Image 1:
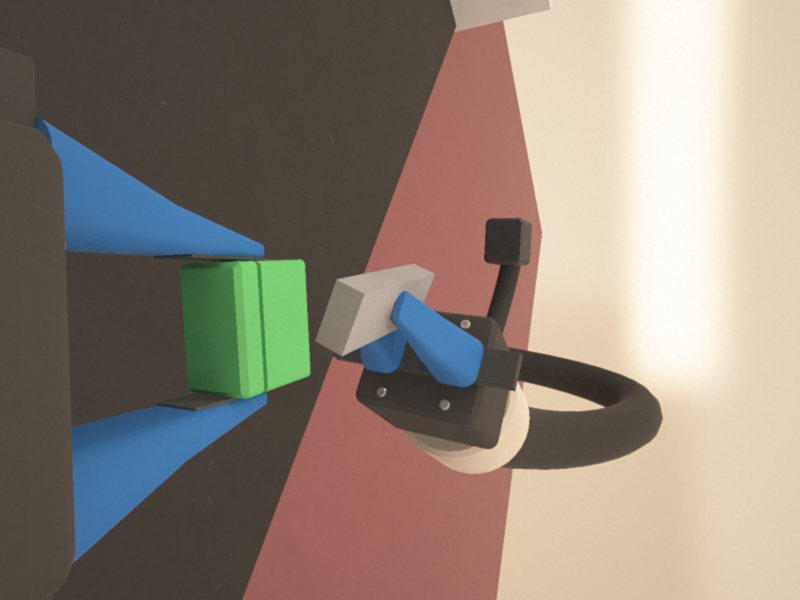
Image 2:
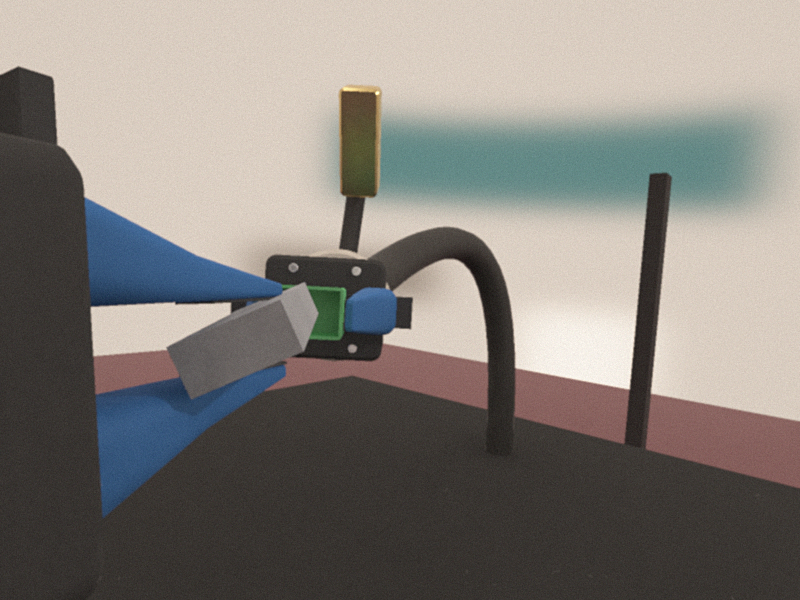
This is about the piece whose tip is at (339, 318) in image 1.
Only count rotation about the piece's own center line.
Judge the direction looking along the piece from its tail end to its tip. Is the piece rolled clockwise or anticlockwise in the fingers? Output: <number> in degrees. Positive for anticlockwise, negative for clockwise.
21
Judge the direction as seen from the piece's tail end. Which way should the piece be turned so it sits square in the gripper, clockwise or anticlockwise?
Clockwise
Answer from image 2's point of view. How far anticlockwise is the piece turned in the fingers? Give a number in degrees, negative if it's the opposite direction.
21
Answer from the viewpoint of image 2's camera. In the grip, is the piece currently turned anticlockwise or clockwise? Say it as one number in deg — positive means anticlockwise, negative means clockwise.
21
